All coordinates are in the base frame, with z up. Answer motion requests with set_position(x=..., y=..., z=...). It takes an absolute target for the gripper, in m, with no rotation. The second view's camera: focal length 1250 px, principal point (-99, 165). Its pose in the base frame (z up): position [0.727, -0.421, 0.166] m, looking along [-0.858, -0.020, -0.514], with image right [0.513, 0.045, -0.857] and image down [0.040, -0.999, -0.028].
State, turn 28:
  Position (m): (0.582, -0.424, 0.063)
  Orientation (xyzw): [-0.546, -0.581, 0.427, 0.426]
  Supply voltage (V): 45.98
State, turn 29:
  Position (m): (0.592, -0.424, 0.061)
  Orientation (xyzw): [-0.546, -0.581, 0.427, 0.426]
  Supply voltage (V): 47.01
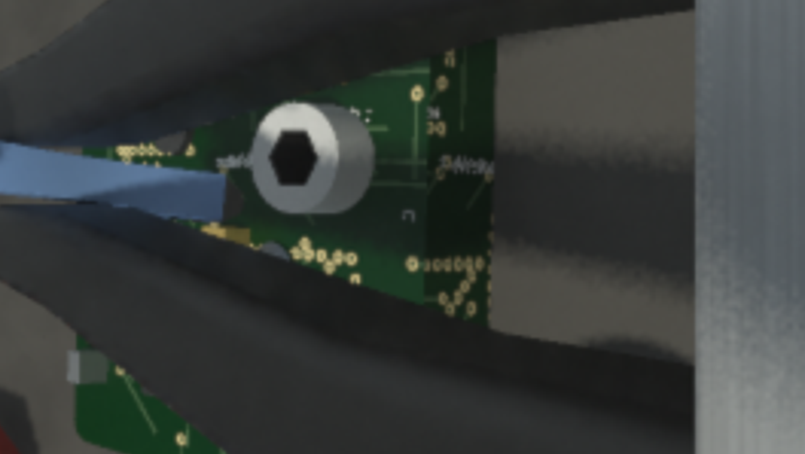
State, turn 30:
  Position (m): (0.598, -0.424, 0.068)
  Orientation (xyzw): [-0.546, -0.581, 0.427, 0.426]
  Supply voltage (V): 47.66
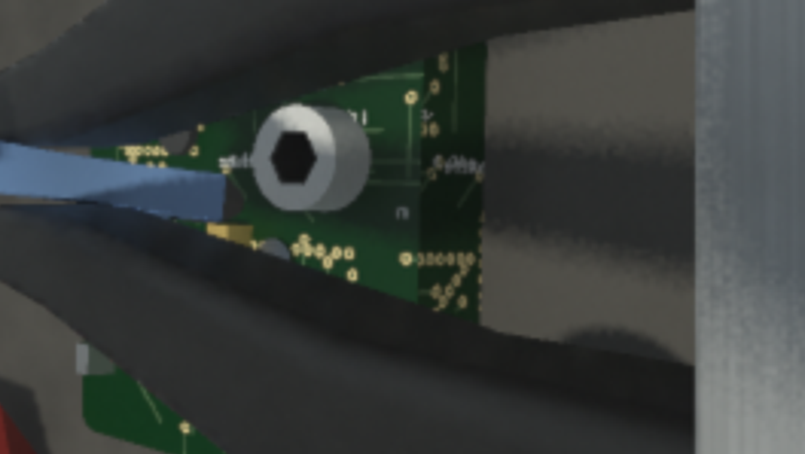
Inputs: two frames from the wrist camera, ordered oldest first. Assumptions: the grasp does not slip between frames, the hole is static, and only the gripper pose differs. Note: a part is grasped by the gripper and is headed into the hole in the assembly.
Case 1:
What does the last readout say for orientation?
[-0.546, -0.581, 0.427, 0.426]
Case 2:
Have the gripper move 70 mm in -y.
set_position(x=0.598, y=-0.494, z=0.068)
